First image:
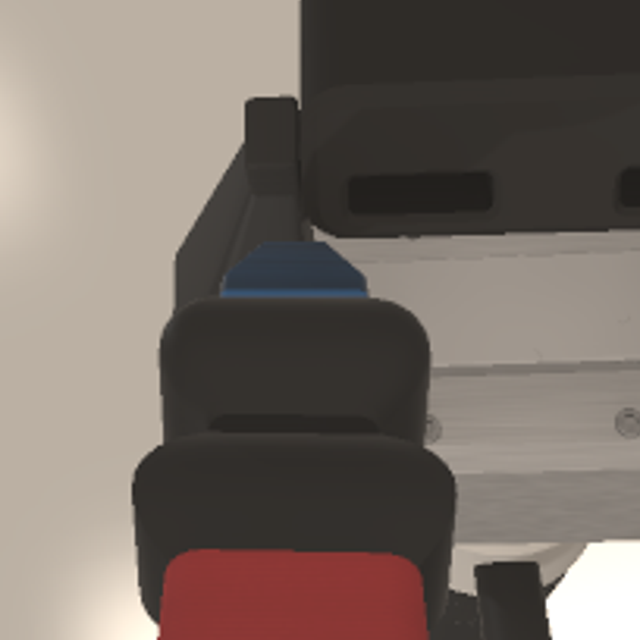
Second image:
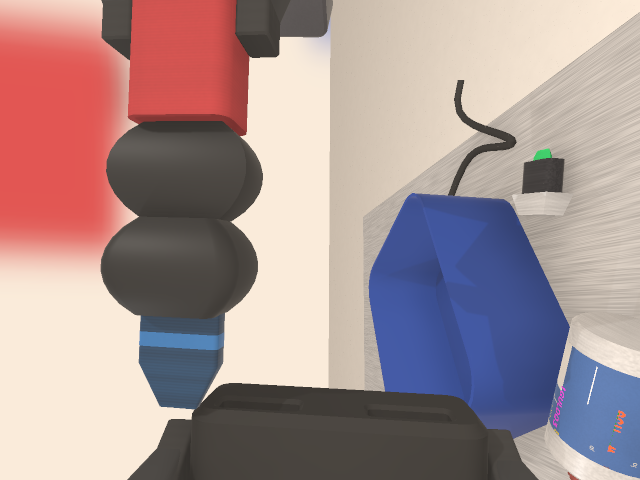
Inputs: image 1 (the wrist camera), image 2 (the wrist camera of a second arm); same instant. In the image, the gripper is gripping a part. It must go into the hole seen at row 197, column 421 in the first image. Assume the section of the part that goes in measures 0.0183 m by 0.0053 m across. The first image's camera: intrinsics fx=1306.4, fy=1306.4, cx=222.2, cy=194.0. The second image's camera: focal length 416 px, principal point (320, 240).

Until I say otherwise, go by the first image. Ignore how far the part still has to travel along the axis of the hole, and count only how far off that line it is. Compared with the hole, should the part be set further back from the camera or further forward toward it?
Further forward
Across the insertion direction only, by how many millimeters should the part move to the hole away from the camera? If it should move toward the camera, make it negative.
-6.0 mm
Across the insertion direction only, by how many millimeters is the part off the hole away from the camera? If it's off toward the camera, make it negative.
+6.0 mm
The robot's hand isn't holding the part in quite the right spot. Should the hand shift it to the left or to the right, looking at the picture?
It should shift it to the right.
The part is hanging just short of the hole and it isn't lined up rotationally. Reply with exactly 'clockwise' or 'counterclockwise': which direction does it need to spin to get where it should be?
counterclockwise
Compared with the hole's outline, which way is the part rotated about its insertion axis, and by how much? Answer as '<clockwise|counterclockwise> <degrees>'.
clockwise 3
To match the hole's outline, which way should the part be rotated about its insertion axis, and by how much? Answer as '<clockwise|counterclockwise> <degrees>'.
counterclockwise 3
